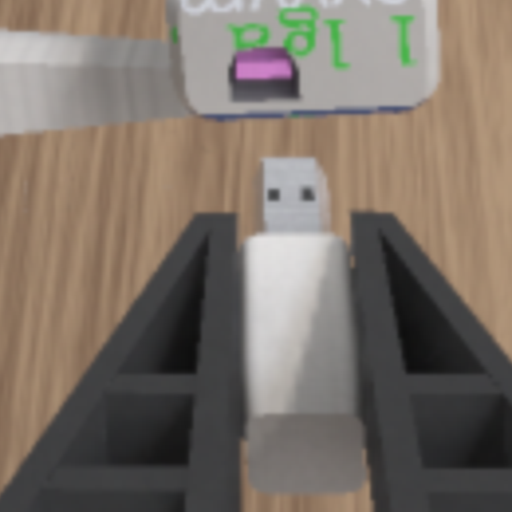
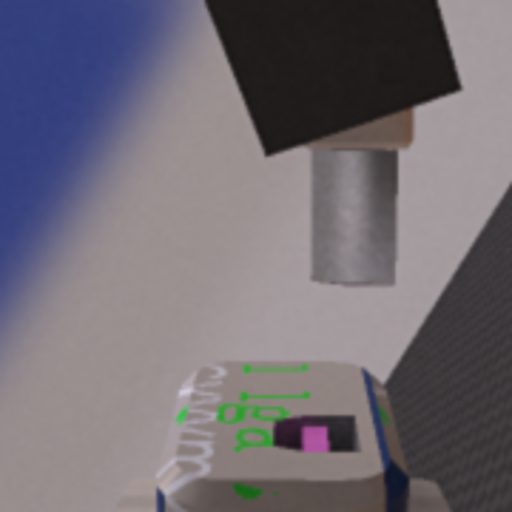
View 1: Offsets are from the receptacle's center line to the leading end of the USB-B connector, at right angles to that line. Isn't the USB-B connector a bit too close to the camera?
No

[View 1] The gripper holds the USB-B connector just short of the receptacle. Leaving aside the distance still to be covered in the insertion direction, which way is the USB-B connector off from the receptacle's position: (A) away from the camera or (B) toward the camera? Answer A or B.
A

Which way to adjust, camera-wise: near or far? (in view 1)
Near.

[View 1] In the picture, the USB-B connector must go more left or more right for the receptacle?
More left

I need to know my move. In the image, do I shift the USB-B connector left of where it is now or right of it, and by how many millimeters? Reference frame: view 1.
Left of it, 2.4 mm
